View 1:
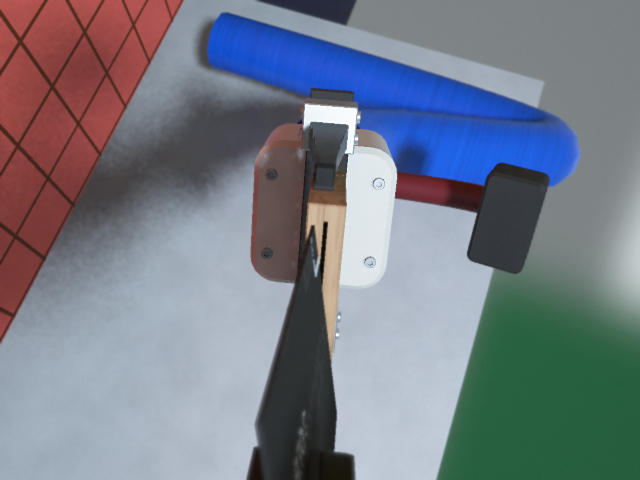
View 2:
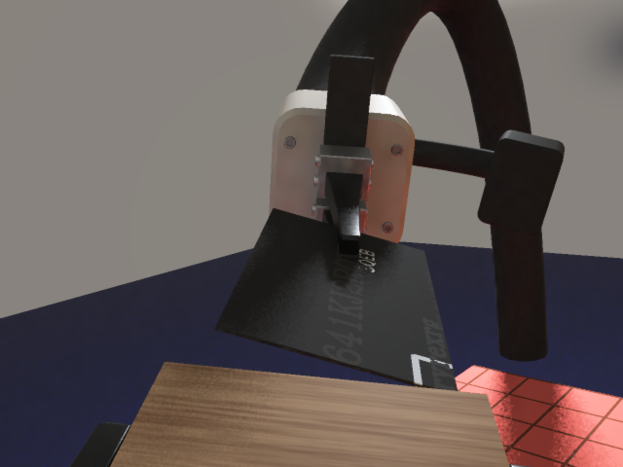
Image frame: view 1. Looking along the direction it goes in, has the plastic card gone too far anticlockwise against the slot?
Yes
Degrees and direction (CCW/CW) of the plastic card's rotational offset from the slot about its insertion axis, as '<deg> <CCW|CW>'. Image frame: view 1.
11 CCW
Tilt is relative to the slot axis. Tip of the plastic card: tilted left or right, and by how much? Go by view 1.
Right by 2°
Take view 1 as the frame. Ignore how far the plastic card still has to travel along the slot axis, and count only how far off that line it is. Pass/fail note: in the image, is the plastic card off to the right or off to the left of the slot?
Off to the right
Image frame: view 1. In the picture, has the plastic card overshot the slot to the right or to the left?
It has overshot to the right.
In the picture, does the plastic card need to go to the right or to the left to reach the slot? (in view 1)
It needs to go to the left.
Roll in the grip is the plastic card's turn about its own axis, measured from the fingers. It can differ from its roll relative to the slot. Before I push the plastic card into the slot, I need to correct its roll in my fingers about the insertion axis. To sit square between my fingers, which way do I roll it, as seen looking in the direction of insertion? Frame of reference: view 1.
Clockwise
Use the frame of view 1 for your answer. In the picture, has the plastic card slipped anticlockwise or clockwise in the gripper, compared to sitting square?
anticlockwise
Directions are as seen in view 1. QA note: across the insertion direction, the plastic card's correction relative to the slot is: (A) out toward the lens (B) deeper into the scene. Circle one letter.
B
